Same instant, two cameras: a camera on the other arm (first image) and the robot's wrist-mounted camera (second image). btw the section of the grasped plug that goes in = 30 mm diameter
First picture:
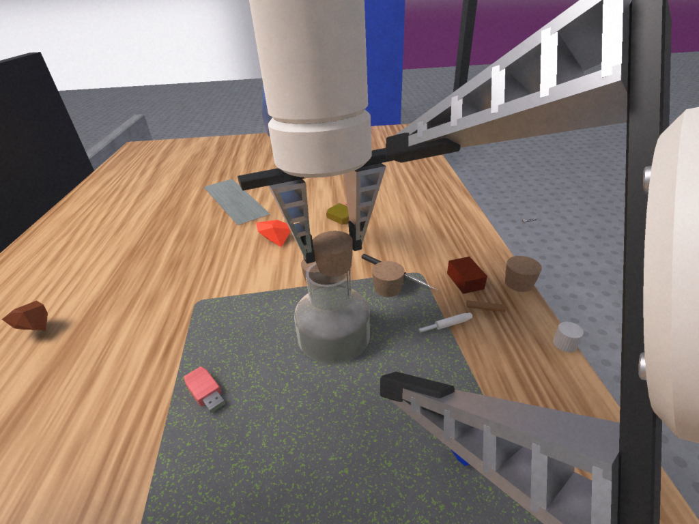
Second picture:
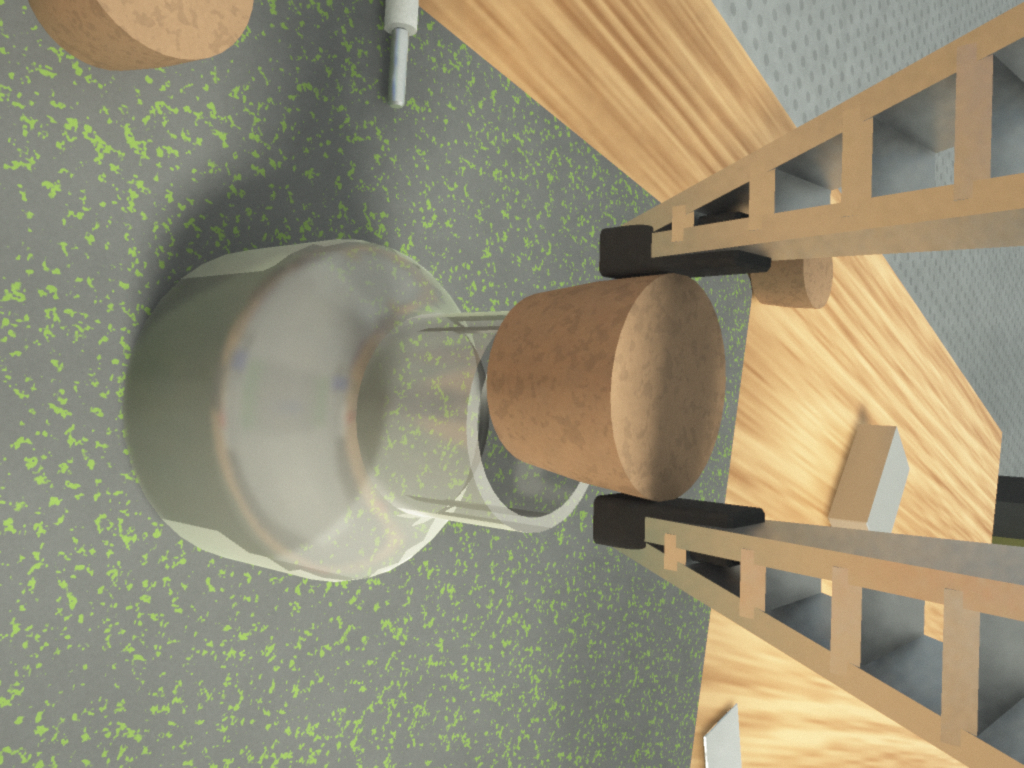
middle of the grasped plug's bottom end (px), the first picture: (334, 266)
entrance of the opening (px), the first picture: (328, 272)
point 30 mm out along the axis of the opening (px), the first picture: (325, 240)
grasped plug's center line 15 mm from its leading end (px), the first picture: (332, 250)
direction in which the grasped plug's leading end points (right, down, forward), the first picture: [0.08, 0.79, 0.61]
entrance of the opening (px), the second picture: (541, 421)
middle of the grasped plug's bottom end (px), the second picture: (542, 378)
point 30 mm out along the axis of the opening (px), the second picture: (714, 431)
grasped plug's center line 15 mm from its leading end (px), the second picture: (625, 384)
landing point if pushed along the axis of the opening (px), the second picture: (531, 378)
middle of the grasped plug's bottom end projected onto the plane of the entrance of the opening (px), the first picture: (334, 268)
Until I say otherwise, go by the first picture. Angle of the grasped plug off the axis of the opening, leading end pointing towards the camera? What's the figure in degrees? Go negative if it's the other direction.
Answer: -1
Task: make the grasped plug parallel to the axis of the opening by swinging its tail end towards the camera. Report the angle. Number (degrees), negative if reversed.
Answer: -1
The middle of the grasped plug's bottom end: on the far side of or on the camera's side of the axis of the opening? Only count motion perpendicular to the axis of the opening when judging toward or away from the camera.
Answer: far side
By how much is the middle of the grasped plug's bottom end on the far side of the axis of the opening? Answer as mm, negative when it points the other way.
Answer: 4.7
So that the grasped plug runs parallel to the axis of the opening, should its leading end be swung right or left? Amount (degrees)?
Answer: 2° left
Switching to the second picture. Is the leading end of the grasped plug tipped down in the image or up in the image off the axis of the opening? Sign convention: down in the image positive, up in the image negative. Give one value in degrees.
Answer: -2
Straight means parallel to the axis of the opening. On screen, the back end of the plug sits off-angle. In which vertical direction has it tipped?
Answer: Down
